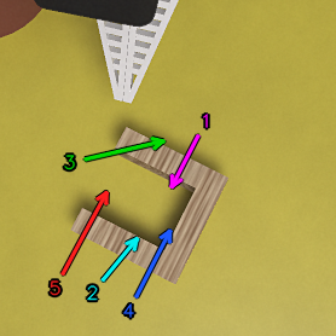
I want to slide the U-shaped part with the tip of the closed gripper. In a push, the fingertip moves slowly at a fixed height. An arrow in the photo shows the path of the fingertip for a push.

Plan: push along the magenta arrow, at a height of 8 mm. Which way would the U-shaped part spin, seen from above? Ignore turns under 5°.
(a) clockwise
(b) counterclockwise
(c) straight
c
